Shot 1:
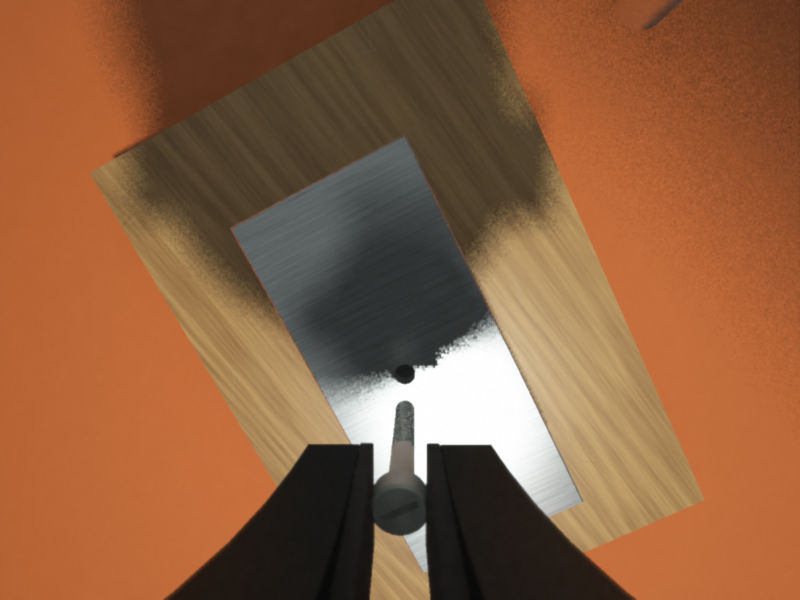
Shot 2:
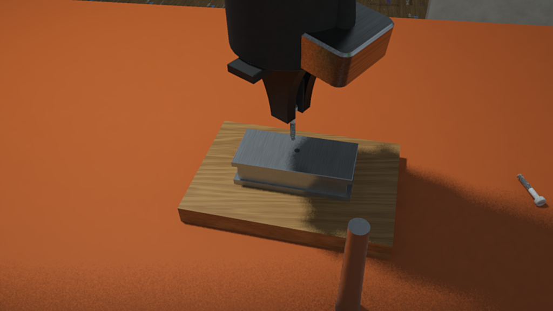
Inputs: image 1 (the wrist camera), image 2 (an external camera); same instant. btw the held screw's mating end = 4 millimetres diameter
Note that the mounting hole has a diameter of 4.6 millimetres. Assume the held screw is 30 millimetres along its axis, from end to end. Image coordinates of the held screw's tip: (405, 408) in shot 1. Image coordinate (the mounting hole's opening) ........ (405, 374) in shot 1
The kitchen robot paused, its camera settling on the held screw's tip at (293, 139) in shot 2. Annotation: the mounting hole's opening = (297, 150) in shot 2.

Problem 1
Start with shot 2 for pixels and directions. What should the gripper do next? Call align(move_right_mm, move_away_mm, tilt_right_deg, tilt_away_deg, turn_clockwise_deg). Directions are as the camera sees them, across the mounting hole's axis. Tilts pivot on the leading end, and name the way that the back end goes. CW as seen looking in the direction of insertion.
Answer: align(3.0, -2.4, 1, -3, 0)
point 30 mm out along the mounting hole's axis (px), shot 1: (405, 440)
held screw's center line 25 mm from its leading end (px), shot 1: (400, 488)
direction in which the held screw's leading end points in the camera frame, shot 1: [0.04, -0.19, 0.98]
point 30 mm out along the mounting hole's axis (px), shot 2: (297, 119)
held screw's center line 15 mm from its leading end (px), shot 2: (292, 122)
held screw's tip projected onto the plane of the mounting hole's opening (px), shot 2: (293, 148)
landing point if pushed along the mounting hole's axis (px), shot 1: (405, 391)

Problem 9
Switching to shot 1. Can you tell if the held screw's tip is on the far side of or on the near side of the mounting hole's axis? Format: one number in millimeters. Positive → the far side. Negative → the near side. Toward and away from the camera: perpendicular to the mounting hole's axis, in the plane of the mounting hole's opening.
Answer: 3.8

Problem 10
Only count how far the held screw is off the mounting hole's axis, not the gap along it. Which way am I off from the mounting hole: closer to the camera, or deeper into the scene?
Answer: Deeper into the scene.
